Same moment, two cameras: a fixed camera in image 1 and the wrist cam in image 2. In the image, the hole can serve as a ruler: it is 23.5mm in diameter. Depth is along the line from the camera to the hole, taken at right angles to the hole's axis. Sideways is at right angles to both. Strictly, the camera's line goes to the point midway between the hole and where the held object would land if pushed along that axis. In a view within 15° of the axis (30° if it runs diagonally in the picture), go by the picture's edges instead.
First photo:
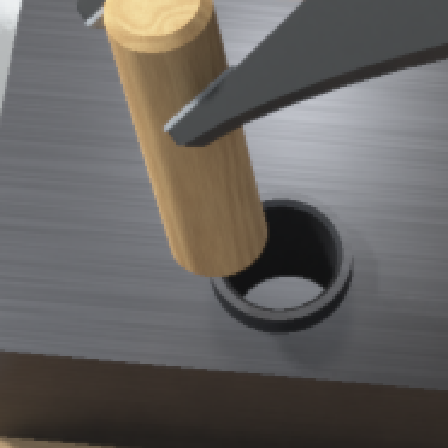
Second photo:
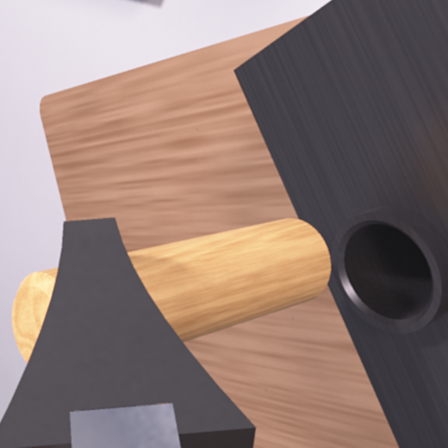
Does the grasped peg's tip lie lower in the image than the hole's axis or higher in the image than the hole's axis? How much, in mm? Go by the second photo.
higher, 11.1 mm
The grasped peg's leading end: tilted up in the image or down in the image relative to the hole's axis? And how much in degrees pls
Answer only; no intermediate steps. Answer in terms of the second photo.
down, 5°
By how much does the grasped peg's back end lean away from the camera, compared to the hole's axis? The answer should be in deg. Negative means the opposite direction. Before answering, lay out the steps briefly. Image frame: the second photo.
If it were straight, the grasped peg would be seen about 46° from end-on
It's seen about 38° from end-on
Its back end leans 46 - 38 = 8° towards the camera, so its leading end points away from the camera
So: -8
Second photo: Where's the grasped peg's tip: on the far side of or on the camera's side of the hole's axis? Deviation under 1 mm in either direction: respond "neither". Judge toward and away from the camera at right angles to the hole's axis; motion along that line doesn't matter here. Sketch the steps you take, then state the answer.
The second photo: leading end at [299, 258], hole at [382, 273]
The first photo: leading end at [219, 241], hole at [279, 254]
Let g be the gap along the axis, d the offset away from the second photo's camera, and s the offset downward in the second photo
s ≈ -11.1 mm
In the second photo it looks 14.4 mm out along the axis: 0.66 g + 0.75 d + 0.03 s = 14.4
In the first photo it looks 3.7 mm out along the axis: 0.44 g - 0.89 d - 0.1 s = 3.7
Solving: g = 16.4 mm, d = 5.2 mm
So: far side
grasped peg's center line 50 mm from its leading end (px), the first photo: [178, 87]
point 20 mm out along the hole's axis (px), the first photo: [275, 210]
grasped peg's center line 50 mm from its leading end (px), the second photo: [140, 301]
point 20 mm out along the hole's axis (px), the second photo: [327, 301]
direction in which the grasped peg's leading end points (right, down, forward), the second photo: [0.77, -0.12, 0.62]
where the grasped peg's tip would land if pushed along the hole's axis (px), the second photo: [344, 238]
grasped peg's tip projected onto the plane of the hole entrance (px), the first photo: [225, 277]
